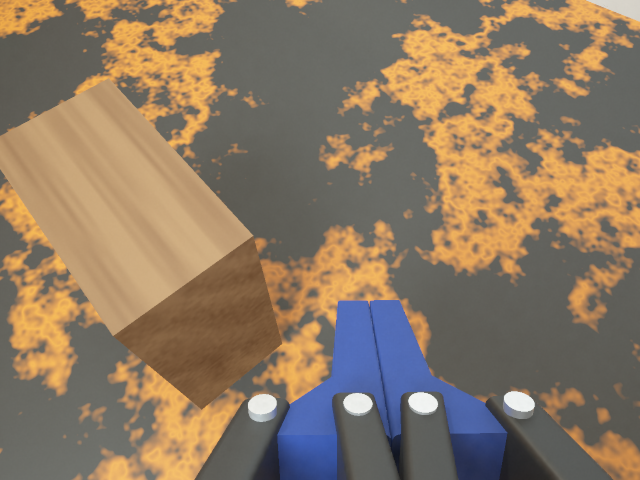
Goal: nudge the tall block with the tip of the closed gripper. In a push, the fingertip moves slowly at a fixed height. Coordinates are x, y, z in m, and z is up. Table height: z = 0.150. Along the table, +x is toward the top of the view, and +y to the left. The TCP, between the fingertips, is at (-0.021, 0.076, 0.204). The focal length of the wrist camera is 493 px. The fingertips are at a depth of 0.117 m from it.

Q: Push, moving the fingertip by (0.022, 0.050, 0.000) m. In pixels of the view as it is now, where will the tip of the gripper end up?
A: (171, 253)

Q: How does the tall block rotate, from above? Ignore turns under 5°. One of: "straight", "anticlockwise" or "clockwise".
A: straight

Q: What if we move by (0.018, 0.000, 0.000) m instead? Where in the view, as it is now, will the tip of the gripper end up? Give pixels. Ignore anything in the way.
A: (364, 266)

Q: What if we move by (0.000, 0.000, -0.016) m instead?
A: (363, 353)
